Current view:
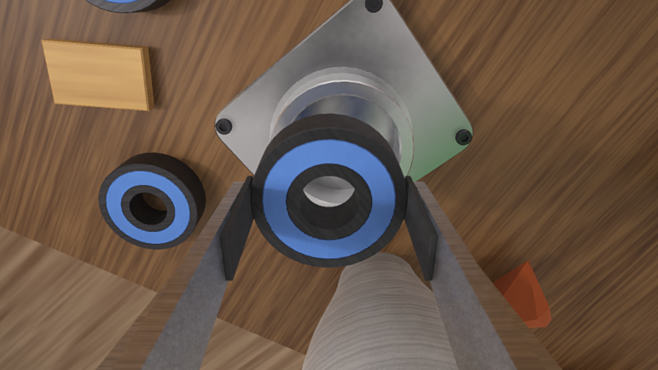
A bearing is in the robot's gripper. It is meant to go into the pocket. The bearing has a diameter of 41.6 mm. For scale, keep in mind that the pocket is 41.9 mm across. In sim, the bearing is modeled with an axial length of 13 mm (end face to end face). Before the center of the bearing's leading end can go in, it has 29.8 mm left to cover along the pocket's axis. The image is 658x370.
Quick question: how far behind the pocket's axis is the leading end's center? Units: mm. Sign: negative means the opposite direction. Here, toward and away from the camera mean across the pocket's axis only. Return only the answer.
-2.1
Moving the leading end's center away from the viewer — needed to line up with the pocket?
Yes
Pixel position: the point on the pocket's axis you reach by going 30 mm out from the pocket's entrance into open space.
(345, 189)
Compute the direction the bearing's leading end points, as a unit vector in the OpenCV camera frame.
[0.00, -0.42, 0.91]
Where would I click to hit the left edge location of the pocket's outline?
(284, 155)
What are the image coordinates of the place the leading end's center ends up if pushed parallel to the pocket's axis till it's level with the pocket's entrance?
(328, 148)
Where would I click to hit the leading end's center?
(328, 182)
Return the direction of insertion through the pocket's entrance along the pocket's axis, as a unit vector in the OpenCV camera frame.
[0.00, -0.42, 0.91]
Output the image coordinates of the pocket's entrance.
(342, 153)
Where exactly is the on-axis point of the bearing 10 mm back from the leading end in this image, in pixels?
(329, 198)
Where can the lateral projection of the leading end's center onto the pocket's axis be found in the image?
(345, 188)
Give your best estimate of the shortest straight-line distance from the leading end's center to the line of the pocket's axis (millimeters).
5.1
